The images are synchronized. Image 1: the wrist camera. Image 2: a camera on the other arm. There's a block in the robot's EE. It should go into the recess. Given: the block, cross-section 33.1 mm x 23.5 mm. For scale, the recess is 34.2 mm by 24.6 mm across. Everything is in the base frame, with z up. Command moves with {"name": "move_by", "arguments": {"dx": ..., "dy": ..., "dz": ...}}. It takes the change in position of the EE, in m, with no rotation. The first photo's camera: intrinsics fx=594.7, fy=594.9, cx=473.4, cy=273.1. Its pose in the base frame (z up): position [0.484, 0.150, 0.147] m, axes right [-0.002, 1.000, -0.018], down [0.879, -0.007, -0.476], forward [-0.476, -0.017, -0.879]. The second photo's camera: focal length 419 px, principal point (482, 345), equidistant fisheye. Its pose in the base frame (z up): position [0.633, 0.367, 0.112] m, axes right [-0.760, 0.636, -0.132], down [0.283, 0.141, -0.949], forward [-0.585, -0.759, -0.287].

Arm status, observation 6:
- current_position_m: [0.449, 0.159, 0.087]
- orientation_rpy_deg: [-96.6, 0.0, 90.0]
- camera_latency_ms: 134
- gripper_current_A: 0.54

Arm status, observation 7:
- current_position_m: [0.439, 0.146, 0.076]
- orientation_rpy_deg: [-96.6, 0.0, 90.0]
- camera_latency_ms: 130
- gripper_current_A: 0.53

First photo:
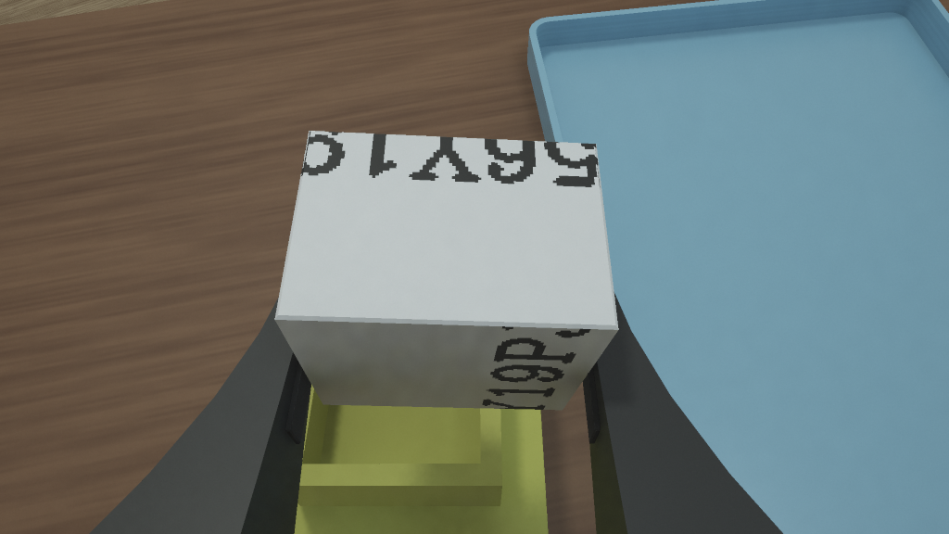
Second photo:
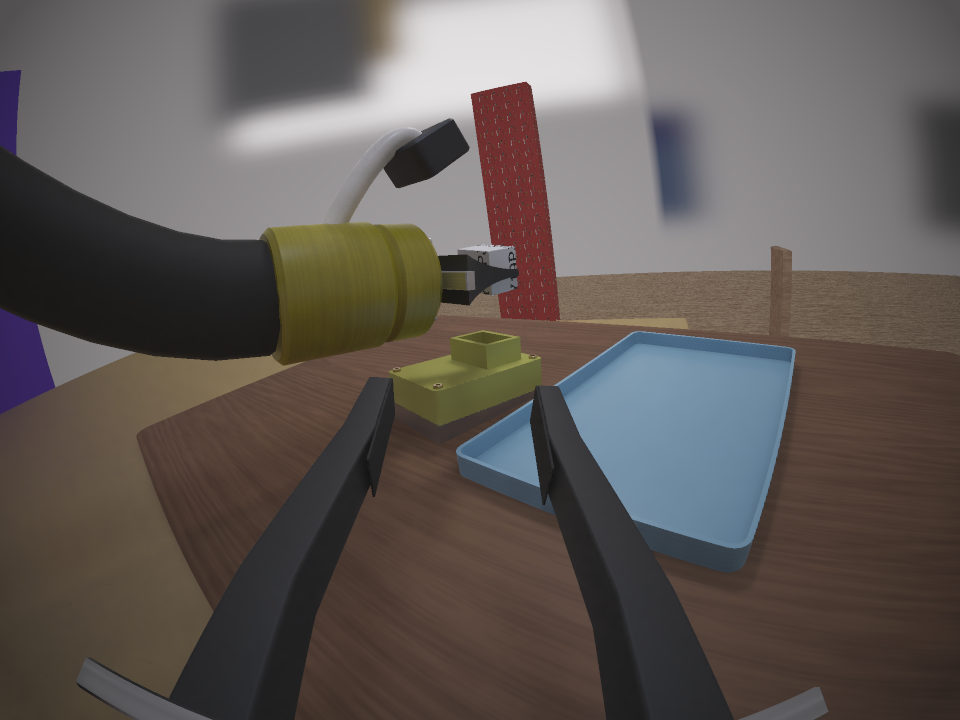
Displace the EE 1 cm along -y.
{"name": "move_by", "arguments": {"dx": 0.000, "dy": -0.010, "dz": 0.000}}
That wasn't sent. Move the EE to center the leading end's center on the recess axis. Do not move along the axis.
{"name": "move_by", "arguments": {"dx": -0.003, "dy": -0.012, "dz": 0.000}}
